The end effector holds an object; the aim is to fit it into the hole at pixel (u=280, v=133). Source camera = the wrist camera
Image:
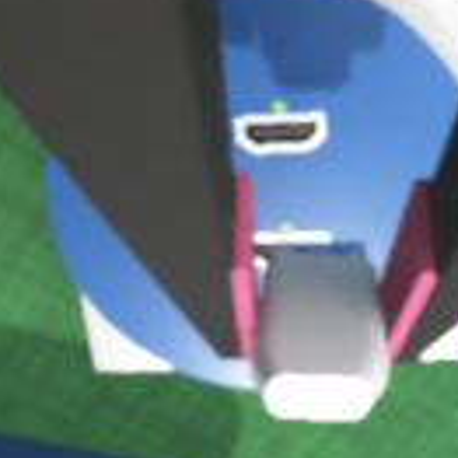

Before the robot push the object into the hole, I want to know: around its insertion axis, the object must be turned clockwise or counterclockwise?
Counterclockwise
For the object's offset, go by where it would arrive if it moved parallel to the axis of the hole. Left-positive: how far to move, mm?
7.1 mm
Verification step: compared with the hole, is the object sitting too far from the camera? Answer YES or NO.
YES
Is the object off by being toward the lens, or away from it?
Away from the lens, 11.5 mm.
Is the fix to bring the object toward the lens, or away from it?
Toward the lens, 11.5 mm.
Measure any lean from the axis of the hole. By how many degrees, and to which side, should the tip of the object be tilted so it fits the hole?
2° to the left
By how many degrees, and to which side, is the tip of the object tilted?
2° to the right
